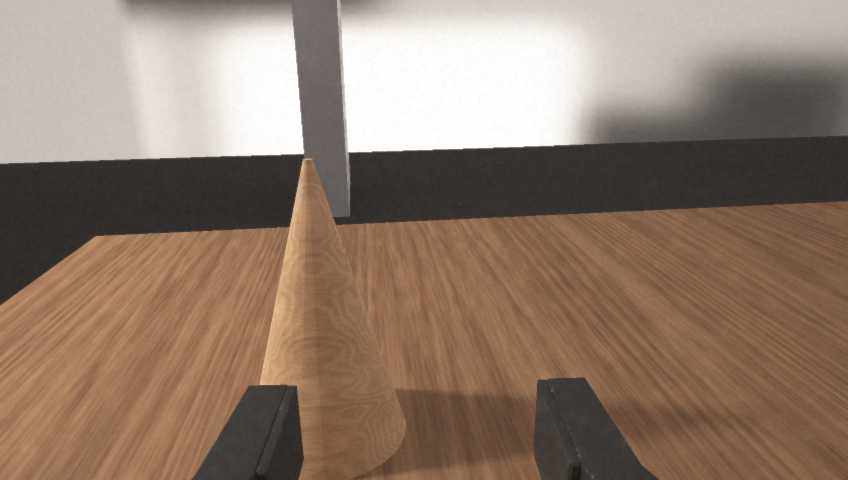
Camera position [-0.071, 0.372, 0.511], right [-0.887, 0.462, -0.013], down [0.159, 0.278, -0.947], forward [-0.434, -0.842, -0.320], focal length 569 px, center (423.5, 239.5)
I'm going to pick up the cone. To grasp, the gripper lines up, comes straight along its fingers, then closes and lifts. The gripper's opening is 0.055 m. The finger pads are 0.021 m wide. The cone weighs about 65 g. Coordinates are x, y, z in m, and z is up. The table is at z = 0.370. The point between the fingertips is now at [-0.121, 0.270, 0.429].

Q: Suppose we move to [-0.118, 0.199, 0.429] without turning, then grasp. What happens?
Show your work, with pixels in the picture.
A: Open fingertips: [235, 308] and [398, 305]
Their height above the table: 0.059 m
Way in: clear.
The fingers overlap it by 0.004 m from their tips.
They meet a corner or a slope.
That's too steep for friction to hold.
Answer: It slips out as the fingers close.

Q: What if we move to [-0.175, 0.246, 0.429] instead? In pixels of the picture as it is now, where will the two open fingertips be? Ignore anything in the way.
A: [450, 327] and [625, 323]

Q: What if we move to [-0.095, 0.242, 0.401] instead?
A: [187, 478] and [389, 473]

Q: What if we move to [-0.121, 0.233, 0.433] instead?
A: [263, 339] and [455, 334]

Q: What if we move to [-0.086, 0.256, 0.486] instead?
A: [84, 186] and [364, 181]
